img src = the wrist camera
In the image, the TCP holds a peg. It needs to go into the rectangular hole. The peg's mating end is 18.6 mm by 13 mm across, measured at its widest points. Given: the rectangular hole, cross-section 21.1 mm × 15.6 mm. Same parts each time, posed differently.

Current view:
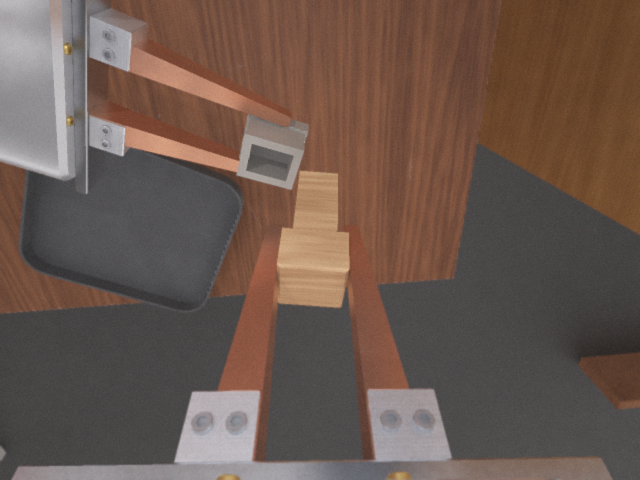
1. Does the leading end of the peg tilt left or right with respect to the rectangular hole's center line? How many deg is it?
Right, 2°

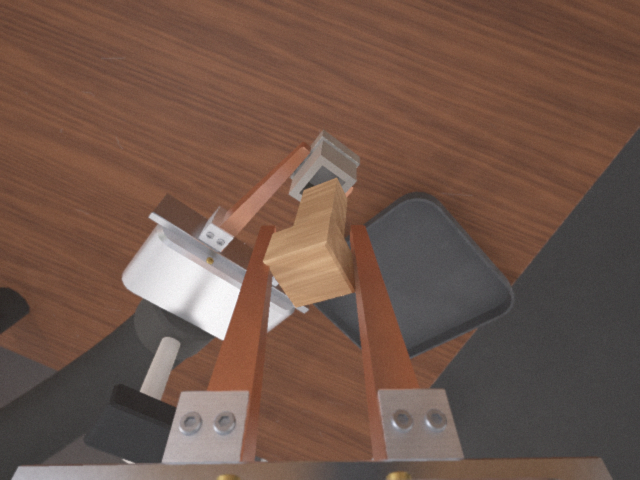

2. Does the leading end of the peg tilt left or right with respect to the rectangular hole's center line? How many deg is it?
Right, 2°

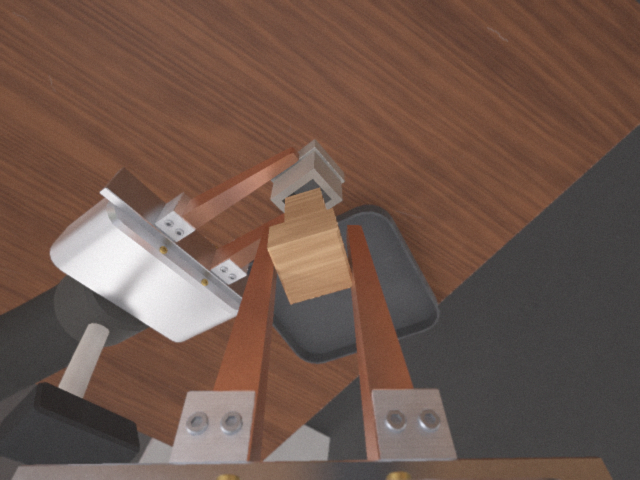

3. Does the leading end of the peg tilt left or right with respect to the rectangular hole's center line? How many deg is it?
Left, 3°

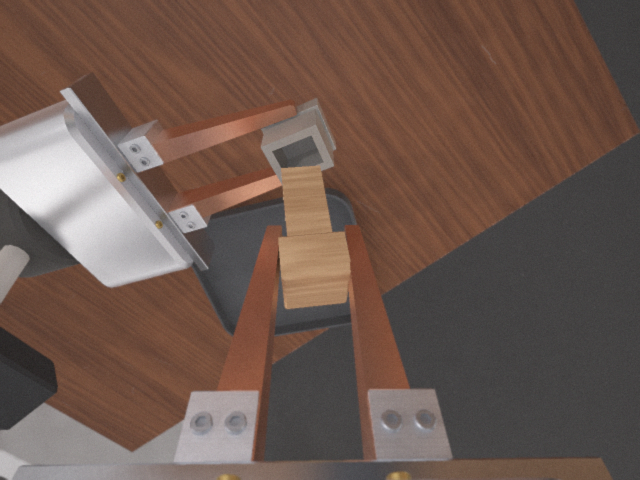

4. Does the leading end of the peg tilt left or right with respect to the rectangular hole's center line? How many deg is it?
Left, 8°

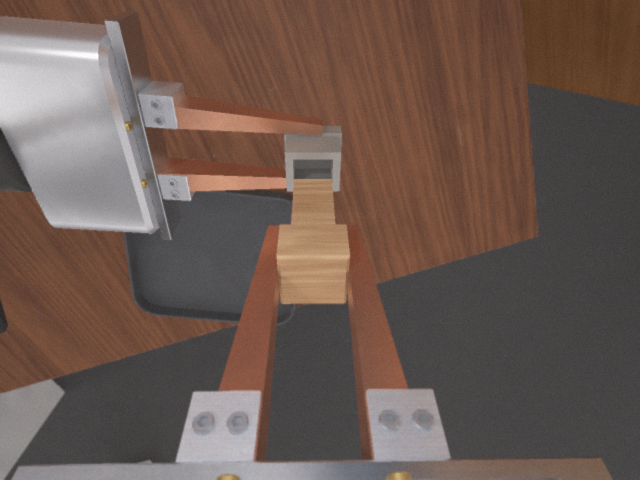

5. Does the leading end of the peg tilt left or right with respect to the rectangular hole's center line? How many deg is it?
0°
